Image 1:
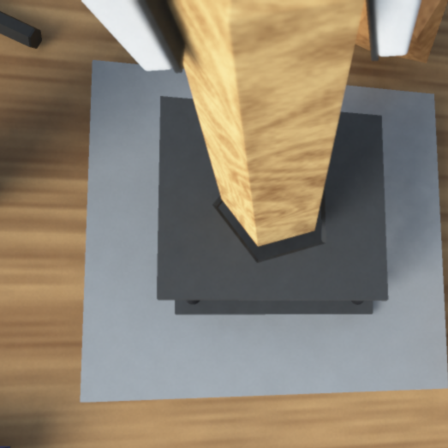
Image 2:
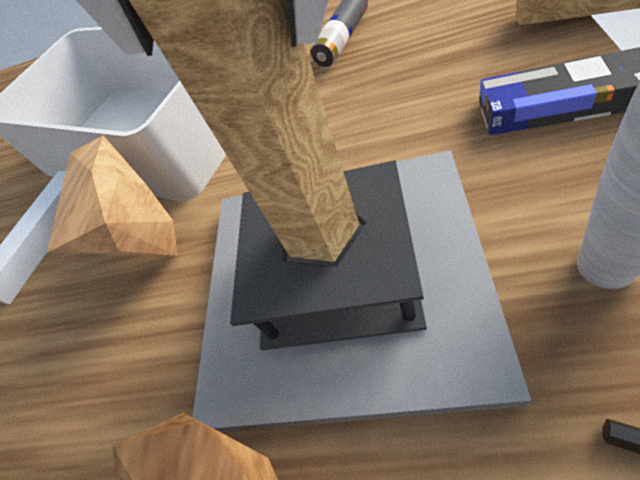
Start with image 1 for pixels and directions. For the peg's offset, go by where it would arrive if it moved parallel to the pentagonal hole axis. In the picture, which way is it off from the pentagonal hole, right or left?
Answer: left

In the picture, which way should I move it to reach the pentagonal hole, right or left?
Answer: right

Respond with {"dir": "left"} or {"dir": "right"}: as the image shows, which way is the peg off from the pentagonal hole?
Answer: {"dir": "left"}

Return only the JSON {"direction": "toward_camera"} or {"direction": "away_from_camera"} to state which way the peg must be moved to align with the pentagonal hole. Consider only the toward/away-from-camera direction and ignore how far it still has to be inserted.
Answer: {"direction": "toward_camera"}

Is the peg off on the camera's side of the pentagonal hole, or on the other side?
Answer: the other side

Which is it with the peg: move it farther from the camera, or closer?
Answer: Move it closer to the camera, 1 mm.
